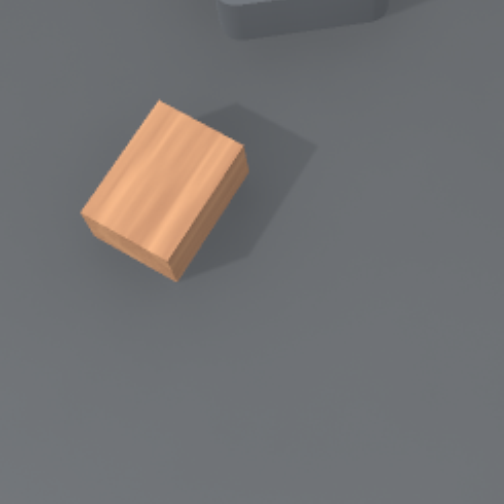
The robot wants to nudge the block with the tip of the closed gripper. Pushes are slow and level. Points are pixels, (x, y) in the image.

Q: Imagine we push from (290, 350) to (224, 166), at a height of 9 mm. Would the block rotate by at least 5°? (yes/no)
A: yes
